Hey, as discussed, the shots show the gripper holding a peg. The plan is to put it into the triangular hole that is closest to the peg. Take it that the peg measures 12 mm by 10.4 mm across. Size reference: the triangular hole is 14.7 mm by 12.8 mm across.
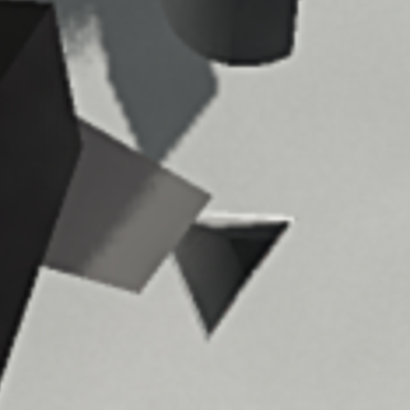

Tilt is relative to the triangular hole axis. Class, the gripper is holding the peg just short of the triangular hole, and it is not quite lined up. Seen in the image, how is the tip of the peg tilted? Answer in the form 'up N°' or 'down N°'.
down 2°
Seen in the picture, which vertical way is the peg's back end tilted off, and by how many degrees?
Up, 2°
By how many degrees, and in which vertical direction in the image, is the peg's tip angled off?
2° down
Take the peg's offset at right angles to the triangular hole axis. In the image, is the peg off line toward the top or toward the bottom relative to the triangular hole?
Toward the top
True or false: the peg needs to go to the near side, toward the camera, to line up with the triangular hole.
True
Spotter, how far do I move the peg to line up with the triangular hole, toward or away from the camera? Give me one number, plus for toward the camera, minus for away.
+4 mm
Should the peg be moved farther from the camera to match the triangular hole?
No
